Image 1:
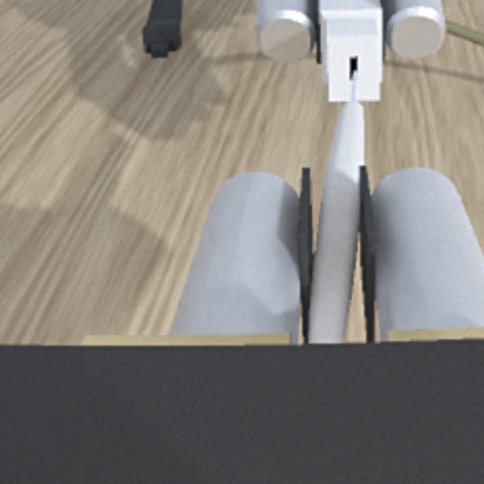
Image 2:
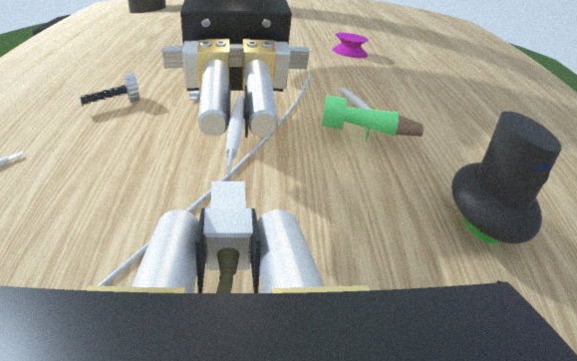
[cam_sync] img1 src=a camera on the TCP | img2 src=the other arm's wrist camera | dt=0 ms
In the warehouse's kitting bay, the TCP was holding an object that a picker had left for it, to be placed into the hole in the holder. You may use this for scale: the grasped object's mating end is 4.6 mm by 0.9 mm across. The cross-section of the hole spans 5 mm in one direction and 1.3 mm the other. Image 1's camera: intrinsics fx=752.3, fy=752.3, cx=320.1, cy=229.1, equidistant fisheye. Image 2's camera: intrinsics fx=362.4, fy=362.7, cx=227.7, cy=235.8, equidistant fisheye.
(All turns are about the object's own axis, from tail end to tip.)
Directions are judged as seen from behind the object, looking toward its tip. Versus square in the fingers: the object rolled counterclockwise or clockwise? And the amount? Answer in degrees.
clockwise, 2°
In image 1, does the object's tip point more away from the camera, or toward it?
away
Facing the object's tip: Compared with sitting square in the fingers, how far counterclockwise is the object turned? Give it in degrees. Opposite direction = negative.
2
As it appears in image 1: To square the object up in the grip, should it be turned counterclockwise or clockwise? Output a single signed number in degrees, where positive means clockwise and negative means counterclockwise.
-2
